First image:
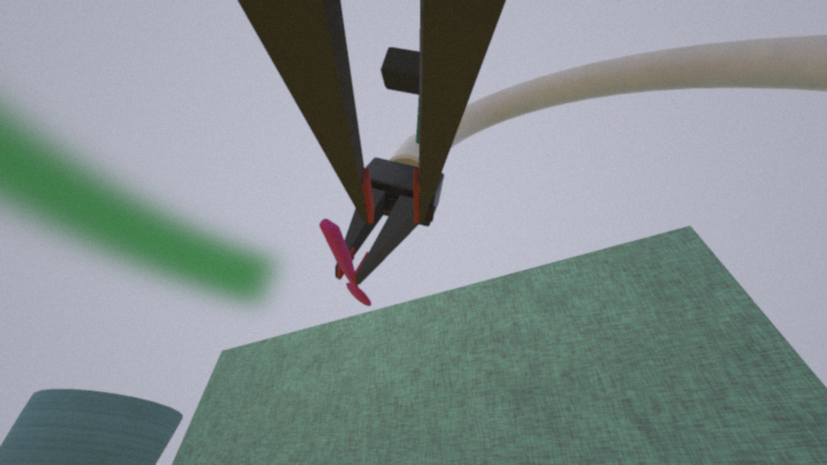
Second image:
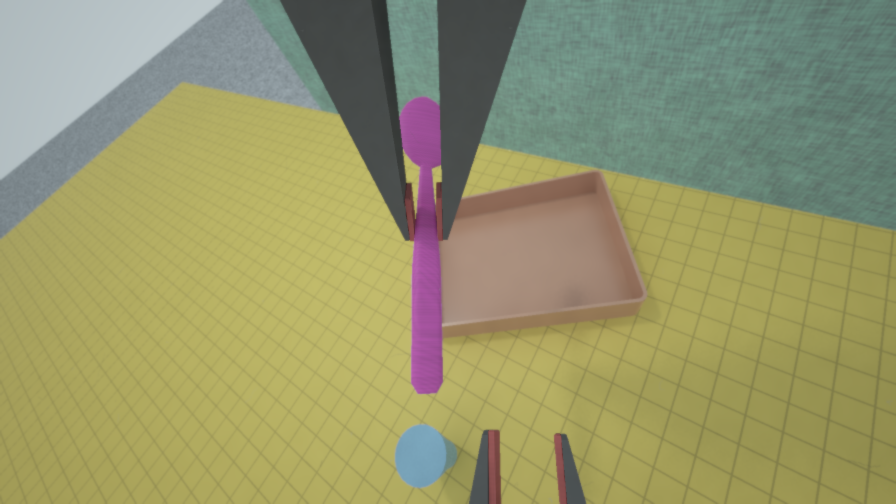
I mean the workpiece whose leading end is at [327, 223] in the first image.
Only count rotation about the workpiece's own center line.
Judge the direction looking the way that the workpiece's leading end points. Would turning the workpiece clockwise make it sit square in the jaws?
yes
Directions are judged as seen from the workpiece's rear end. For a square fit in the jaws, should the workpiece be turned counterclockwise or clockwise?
clockwise
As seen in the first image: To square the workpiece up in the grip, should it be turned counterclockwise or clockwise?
counterclockwise
